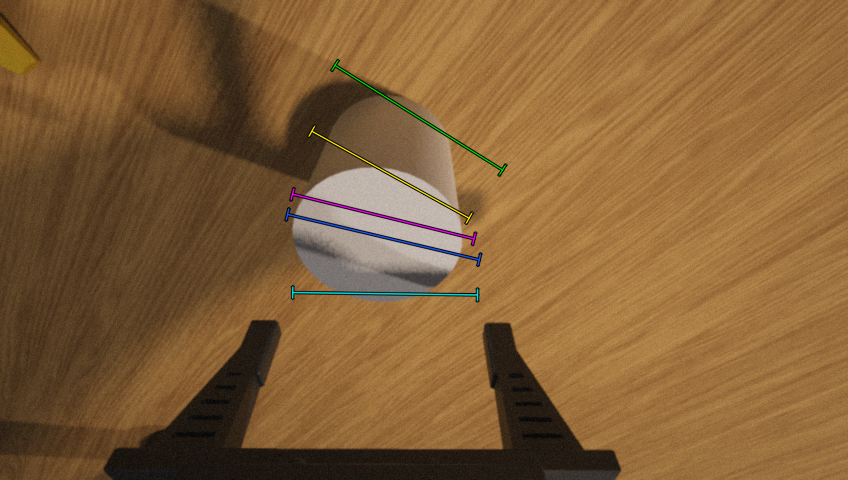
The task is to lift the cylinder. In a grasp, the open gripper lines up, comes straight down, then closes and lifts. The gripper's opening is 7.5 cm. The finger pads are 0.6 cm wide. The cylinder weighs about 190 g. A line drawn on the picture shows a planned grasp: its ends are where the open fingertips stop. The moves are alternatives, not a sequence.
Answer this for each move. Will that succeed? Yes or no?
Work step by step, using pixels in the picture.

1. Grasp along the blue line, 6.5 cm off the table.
Open fingertips: (287, 214) and (479, 259)
Way in: clear.
The fingers overlap it by 0.6 cm from their tips.
Width at the pads: 6.1 cm
Once gripped, the pads press on it head-on.
Weight: about 190 g
Center of mass: (384, 192), 0.3 cm horizontally from the middle of where it's gripped
The pads can hold that.
Answer: Yes

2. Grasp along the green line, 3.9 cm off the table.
Open fingertips: (334, 65) and (502, 170)
Way in: clear.
Between the pads: nothing. They close 0.4 cm to the side of it.
Answer: No
